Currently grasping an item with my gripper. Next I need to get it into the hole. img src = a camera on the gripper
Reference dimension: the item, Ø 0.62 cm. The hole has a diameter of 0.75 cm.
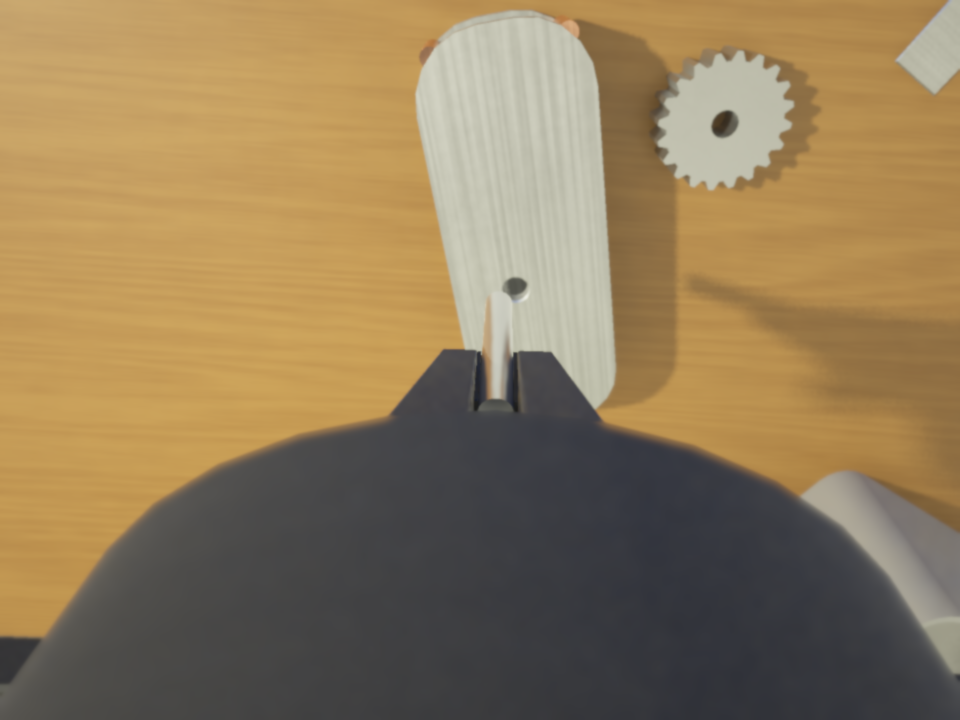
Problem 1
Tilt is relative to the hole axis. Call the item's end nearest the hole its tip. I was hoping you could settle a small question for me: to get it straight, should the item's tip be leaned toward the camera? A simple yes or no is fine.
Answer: Yes
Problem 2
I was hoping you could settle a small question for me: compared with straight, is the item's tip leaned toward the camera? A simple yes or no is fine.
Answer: No
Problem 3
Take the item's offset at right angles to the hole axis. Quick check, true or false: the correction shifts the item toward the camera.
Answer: False
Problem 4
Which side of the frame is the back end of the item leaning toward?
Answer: Left
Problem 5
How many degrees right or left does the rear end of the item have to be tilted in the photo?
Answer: 2.1° right.
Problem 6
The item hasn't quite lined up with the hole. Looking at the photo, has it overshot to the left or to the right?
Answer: It has overshot to the left.
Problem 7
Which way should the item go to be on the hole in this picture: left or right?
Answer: right
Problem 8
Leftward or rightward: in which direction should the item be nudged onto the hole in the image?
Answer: Rightward
